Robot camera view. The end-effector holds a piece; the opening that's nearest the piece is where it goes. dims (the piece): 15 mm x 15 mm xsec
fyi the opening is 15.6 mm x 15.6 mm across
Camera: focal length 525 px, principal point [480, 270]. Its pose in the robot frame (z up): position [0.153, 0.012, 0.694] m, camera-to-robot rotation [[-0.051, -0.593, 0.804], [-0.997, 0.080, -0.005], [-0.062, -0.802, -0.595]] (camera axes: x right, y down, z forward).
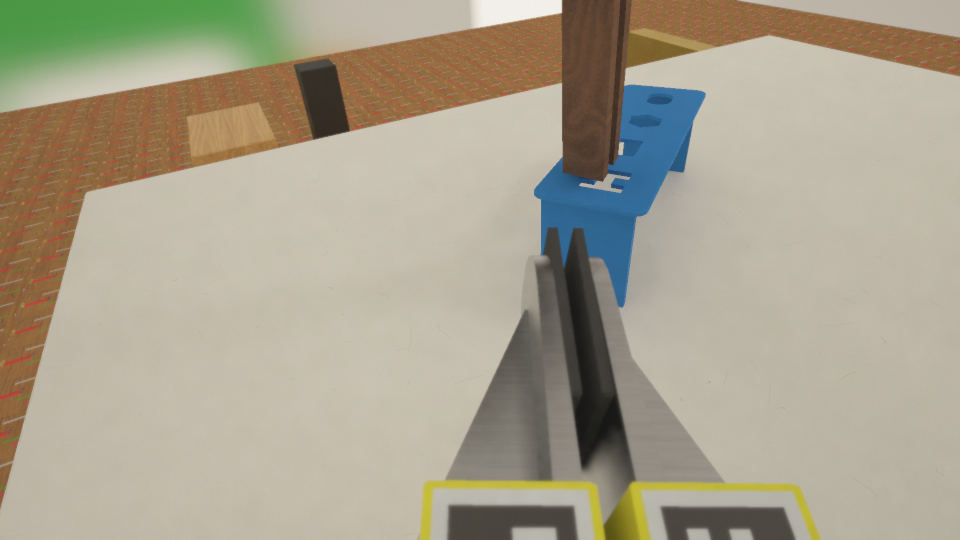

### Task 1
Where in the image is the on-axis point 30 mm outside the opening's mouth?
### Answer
[612, 94]
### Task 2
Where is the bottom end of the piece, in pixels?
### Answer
[590, 165]
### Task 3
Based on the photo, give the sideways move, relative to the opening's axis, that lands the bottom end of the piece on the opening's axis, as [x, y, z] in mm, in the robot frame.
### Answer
[-5.3, -4.2, 0.0]
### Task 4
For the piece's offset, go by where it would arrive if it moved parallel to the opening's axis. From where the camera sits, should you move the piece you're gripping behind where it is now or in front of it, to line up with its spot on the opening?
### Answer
In front
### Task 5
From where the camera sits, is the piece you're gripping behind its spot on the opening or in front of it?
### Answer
Behind
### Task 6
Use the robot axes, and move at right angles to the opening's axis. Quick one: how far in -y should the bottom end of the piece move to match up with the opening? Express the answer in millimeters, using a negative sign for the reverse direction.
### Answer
+4.2
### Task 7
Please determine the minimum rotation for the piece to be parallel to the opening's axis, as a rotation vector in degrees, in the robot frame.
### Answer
[4, 10, 0]
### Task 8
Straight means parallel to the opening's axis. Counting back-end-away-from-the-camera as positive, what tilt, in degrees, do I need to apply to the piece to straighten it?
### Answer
11 degrees
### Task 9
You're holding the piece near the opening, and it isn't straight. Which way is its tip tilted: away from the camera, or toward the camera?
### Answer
away
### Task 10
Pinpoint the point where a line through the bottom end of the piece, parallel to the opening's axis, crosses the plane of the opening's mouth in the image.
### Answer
[589, 173]
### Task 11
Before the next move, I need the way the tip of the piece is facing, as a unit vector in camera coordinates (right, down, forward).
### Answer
[0.12, 0.68, 0.72]
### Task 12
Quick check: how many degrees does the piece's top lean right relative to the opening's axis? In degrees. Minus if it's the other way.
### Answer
-1
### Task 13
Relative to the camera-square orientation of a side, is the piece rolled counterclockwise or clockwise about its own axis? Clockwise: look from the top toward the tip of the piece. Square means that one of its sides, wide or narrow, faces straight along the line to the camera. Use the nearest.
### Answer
Clockwise
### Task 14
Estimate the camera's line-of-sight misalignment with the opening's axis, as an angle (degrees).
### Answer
63°
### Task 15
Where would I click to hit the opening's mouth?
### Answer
[604, 179]
